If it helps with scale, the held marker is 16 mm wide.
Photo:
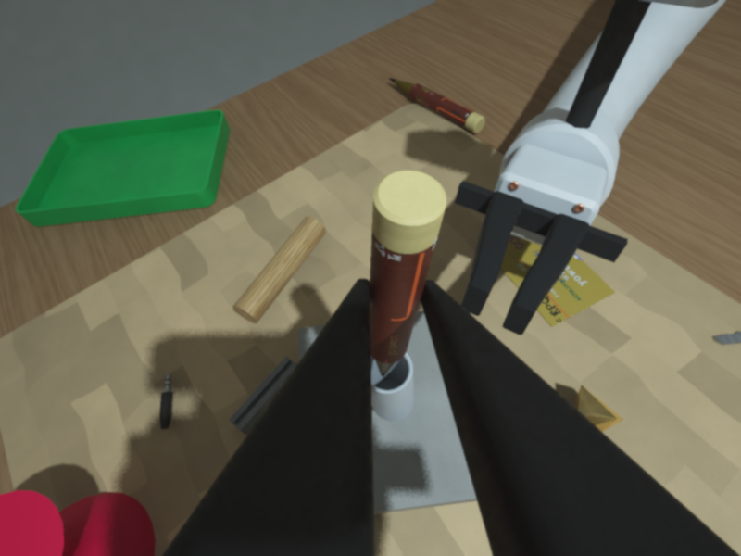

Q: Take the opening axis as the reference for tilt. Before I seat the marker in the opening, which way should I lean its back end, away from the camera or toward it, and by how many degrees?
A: Away from the camera, by 3 degrees.
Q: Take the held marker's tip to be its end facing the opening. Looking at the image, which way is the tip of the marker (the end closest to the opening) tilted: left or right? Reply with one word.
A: left
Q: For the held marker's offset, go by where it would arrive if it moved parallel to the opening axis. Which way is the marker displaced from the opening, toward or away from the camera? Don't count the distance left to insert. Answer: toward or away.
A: toward
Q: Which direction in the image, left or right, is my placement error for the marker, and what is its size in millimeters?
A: Left, 2.7 mm
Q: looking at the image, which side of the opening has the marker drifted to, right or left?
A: left
